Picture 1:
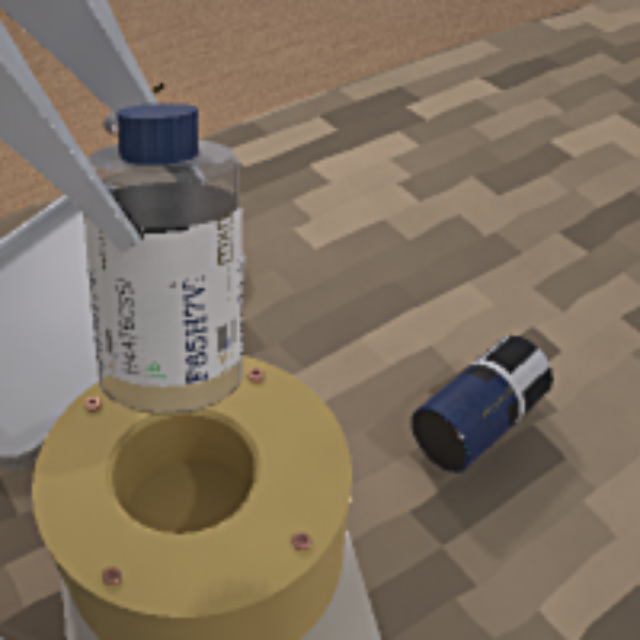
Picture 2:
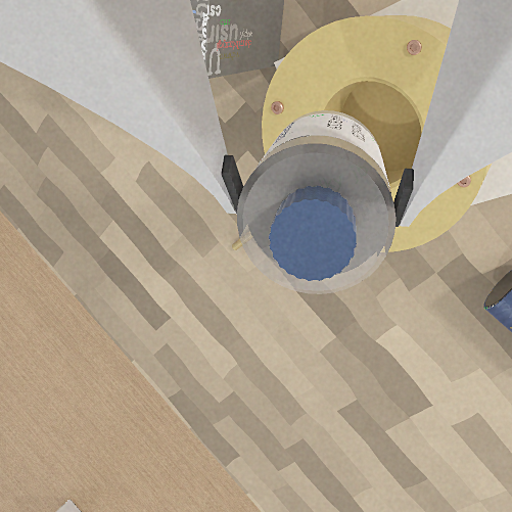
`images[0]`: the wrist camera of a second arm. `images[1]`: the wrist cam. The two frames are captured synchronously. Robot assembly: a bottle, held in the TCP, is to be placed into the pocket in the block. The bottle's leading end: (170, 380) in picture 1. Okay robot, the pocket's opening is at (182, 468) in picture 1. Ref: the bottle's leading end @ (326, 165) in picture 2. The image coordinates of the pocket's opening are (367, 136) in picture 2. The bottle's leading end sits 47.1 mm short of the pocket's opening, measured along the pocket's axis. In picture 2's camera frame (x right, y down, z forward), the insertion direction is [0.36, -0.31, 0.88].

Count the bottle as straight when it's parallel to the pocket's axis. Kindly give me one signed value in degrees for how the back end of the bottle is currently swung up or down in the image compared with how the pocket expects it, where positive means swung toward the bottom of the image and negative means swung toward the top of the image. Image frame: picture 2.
-2°

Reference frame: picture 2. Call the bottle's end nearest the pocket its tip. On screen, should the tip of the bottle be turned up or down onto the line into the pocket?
up

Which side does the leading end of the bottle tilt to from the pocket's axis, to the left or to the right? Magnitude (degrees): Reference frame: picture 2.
20° left

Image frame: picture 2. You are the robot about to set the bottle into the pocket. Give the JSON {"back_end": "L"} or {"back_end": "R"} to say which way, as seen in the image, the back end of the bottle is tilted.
{"back_end": "R"}

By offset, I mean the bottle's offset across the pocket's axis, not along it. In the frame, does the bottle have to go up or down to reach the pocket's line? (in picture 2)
It has to go up in the frame.

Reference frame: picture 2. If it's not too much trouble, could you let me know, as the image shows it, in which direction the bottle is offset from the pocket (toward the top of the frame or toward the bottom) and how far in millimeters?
Toward the bottom of the frame, 1.7 mm
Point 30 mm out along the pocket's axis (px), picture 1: (172, 413)
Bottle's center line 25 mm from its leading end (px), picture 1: (166, 303)
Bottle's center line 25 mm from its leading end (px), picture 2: (323, 182)
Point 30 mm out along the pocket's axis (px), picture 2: (344, 151)
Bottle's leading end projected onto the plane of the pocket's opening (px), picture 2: (366, 139)
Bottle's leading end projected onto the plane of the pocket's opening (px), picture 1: (186, 470)
